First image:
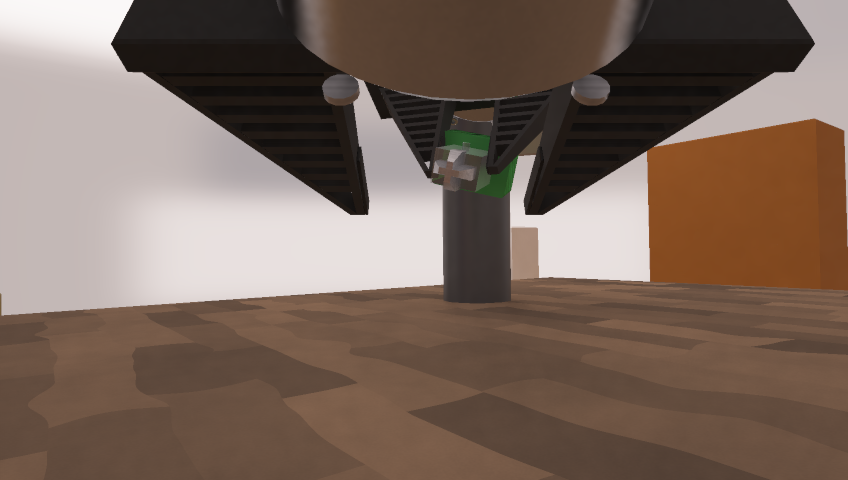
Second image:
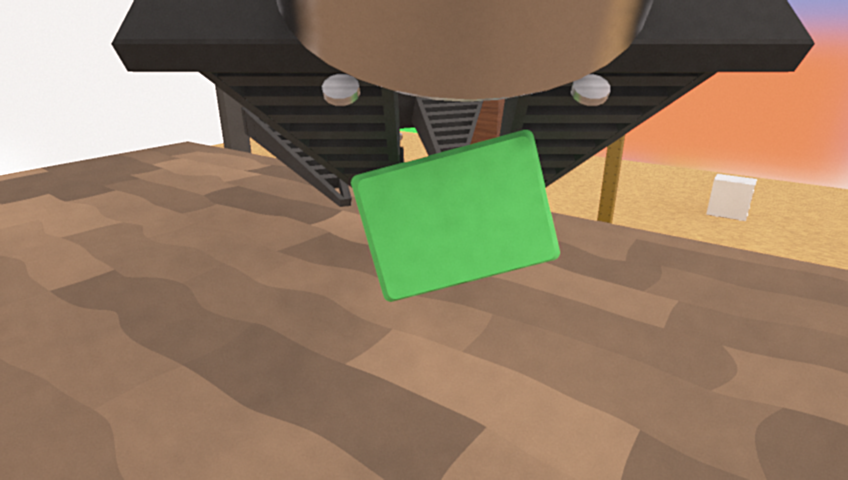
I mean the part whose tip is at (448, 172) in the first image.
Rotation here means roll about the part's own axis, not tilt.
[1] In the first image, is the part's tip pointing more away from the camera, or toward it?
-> toward
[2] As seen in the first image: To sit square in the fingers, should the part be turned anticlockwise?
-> yes
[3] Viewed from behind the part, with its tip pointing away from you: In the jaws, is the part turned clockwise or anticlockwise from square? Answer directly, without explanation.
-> anticlockwise
